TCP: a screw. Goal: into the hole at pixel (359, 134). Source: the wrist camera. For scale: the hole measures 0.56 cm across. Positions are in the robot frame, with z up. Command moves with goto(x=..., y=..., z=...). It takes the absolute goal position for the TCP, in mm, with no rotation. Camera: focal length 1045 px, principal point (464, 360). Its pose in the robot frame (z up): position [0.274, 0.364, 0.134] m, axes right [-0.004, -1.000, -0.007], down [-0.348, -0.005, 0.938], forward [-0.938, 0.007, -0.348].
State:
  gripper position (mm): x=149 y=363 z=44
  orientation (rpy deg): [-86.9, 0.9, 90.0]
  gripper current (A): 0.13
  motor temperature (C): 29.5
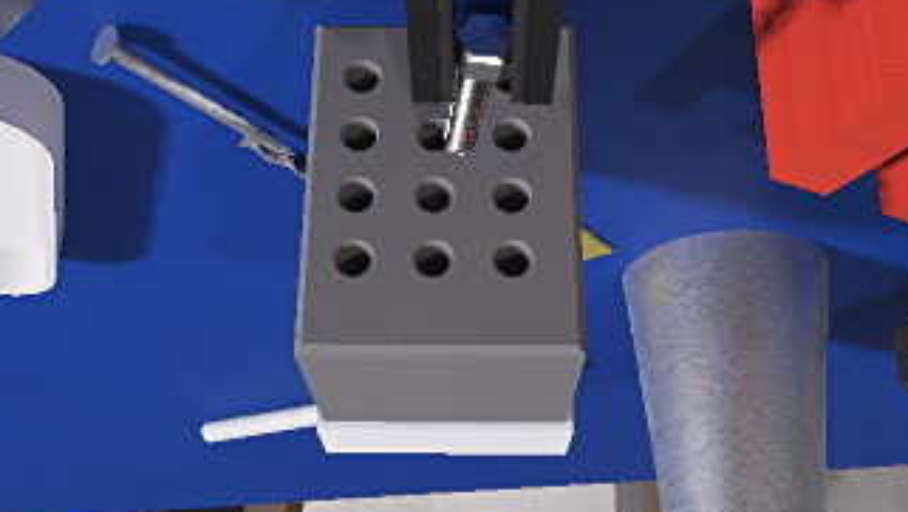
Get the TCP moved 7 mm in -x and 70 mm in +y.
goto(x=142, y=433, z=44)
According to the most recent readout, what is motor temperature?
29.5 C
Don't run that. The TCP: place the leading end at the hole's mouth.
goto(x=142, y=380, z=38)
